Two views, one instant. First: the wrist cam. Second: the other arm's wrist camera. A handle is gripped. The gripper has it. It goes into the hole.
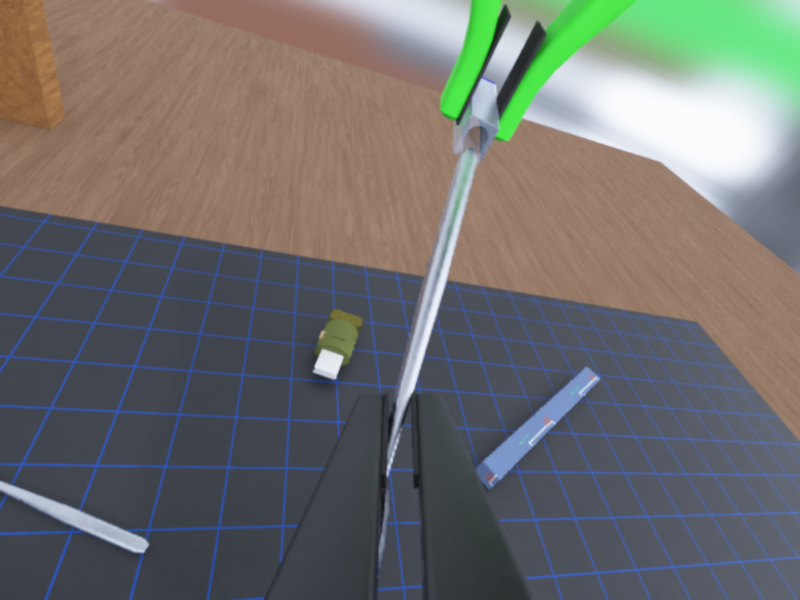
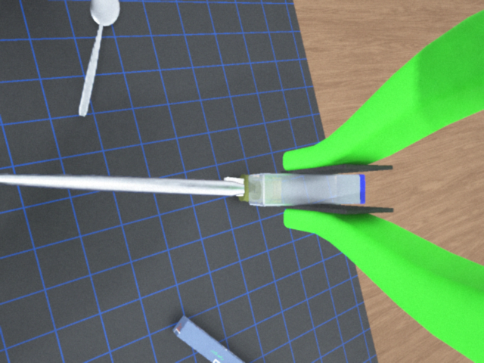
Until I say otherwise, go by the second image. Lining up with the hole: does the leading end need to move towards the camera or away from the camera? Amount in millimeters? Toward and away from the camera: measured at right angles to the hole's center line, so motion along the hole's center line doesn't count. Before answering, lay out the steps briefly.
The second image: leading end at [243, 189], hole at [255, 189]
The first image: leading end at [469, 154], hole at [475, 141]
Let g be the gap along the axis, d the offset away from the second image's camera, and s the offset downward in the second image
s ≈ -0.3 mm
In the second image it looks 3.8 mm out along the axis: 0.93 g + 0.37 d = 3.8
In the first image it looks 3.7 mm out along the axis: 0.43 g + 0.8 d + 0.42 s = 3.7
Solving: g = 2.8 mm, d = 3.3 mm
Answer: towards, 3.3 mm
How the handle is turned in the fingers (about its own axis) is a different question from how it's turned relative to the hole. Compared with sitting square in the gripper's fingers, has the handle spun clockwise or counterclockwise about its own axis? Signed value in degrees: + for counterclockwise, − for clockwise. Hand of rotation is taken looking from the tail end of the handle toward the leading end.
-17
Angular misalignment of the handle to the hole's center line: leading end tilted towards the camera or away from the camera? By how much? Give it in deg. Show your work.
If it were straight, the handle would be seen about 70° from end-on
It's seen about 87° from end-on
Its tail end leans 87 - 70 = 17° away from the camera, so its leading end points towards the camera
Answer: towards, 17°
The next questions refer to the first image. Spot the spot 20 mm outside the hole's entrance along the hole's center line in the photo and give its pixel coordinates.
[475, 173]
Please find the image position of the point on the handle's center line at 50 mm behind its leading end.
[433, 286]
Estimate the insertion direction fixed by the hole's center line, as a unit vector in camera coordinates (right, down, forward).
[0.12, -0.71, 0.69]
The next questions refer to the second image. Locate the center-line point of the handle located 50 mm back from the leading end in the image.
[91, 182]
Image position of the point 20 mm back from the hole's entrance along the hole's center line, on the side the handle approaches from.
[194, 190]
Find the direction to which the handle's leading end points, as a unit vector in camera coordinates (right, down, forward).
[1.00, 0.04, 0.04]
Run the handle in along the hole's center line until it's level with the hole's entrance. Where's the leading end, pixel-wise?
[251, 189]
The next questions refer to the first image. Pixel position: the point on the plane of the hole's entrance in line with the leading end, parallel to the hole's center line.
[469, 149]
